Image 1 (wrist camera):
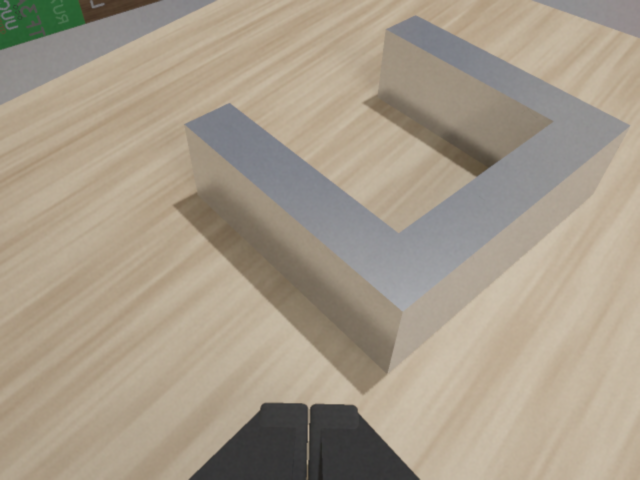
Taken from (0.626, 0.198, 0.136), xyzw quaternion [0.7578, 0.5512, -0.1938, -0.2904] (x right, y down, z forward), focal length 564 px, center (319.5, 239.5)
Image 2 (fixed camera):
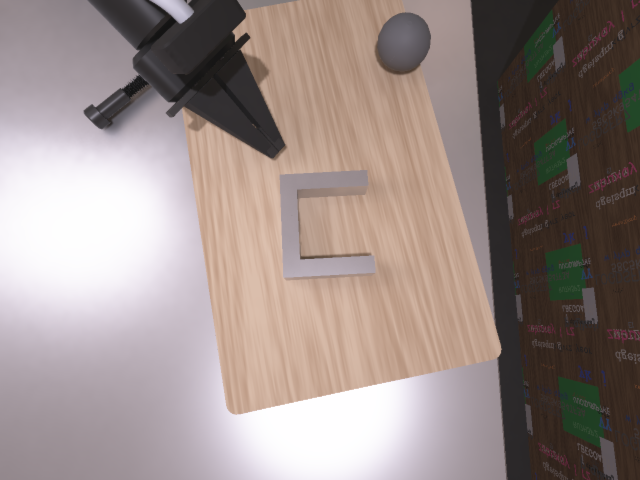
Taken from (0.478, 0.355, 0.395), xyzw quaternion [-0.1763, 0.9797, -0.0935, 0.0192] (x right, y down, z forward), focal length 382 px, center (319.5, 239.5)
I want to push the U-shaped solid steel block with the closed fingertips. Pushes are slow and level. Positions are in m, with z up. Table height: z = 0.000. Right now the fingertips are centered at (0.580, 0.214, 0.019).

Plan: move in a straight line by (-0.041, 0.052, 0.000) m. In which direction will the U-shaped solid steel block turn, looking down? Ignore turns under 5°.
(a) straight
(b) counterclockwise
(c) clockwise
b

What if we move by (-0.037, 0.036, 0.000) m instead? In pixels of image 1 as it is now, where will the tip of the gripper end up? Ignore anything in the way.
(396, 256)

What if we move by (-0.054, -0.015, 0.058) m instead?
(147, 56)

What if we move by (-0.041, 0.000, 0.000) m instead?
(260, 276)
